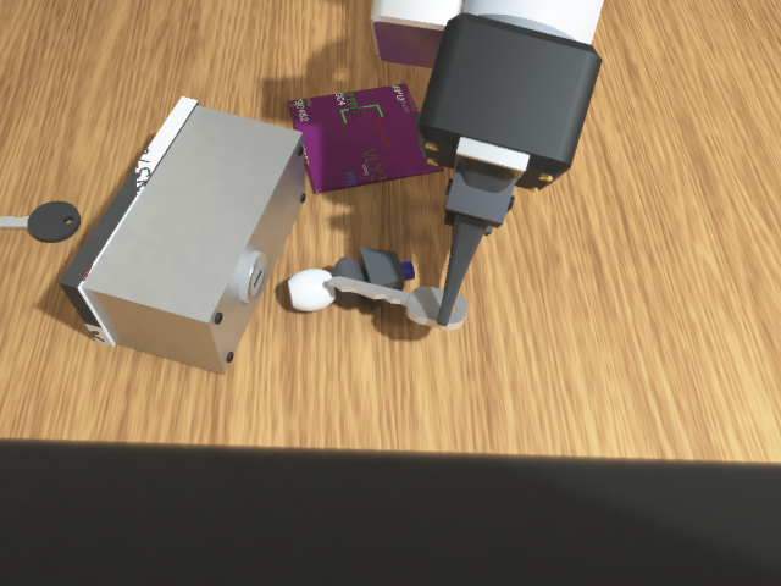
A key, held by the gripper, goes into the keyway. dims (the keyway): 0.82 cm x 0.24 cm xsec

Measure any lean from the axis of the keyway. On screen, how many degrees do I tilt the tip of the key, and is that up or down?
2°, up
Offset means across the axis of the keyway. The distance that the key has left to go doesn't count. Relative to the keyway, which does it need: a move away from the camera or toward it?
toward
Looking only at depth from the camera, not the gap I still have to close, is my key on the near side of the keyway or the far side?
It's on the far side.
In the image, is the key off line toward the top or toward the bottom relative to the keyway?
Toward the top
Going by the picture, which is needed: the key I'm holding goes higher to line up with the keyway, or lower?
lower
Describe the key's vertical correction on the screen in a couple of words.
Move it down
